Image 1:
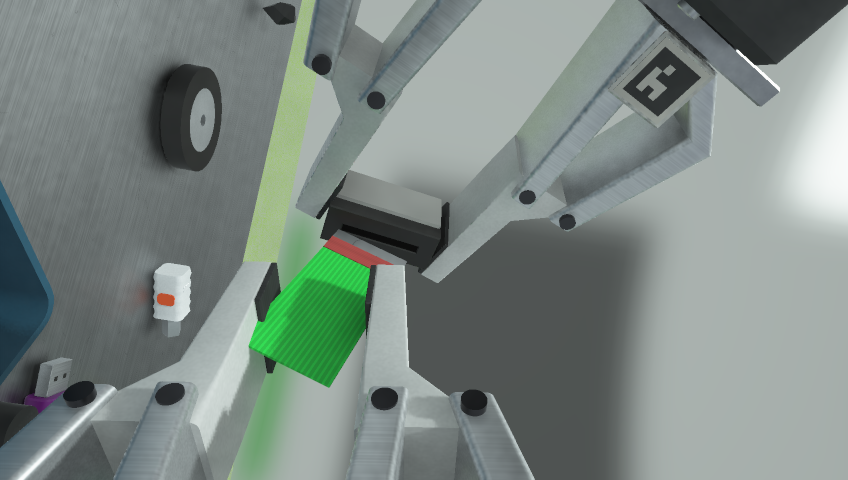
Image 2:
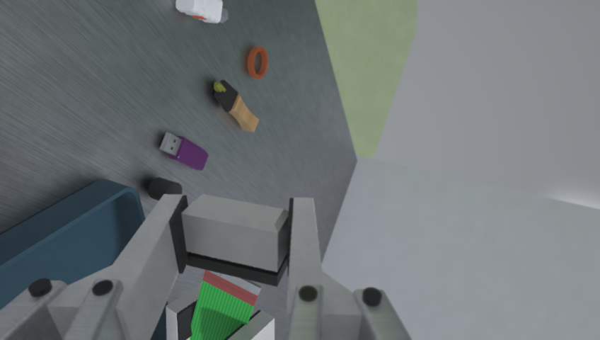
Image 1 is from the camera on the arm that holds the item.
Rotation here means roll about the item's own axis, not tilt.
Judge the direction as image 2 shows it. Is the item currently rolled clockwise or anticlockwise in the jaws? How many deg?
Anticlockwise, 17°
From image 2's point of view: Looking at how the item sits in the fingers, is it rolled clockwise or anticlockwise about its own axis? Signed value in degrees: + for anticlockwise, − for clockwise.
17
